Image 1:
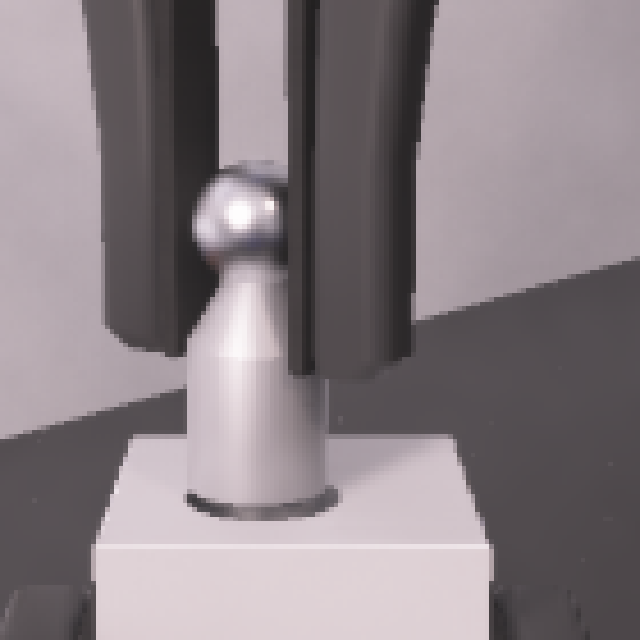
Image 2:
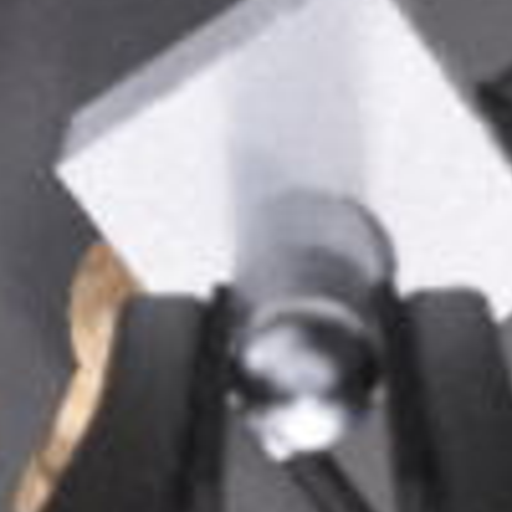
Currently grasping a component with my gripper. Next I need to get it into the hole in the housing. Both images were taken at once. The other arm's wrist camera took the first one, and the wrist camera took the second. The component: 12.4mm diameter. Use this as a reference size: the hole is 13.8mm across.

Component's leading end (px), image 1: [258, 489]
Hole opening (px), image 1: [263, 496]
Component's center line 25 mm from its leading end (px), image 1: [256, 210]
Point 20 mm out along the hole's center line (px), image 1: [262, 272]
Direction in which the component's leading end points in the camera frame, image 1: [0.00, 0.97, 0.22]
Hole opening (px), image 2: [319, 266]
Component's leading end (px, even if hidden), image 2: [302, 255]
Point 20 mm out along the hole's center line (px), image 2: [323, 365]
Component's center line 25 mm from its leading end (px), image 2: [305, 380]
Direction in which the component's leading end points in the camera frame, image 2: [0.01, -0.24, 0.97]
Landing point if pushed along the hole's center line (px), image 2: [302, 254]
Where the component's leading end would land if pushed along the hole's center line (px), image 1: [258, 491]

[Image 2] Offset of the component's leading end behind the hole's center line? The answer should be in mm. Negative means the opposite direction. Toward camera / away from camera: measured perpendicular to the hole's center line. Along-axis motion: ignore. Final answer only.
-1.2

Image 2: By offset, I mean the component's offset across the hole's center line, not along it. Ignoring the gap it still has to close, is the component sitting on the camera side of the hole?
Yes

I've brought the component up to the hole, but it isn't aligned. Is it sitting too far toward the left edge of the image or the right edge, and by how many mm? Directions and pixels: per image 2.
The left edge, 1.4 mm

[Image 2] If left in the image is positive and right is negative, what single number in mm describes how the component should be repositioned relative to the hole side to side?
-1.4 mm

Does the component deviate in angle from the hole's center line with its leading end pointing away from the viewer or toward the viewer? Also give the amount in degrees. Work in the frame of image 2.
0°
